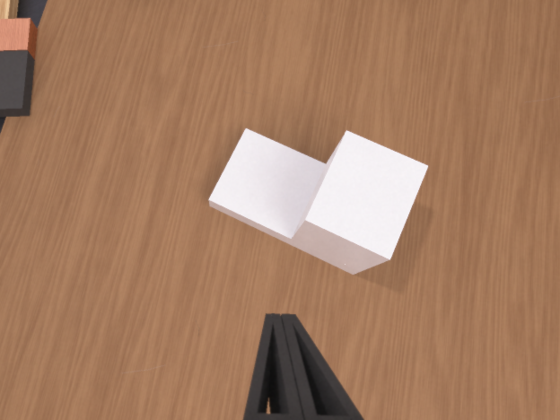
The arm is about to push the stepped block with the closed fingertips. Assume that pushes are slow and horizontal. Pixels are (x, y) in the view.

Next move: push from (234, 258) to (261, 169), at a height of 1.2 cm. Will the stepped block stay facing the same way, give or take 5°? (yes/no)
no
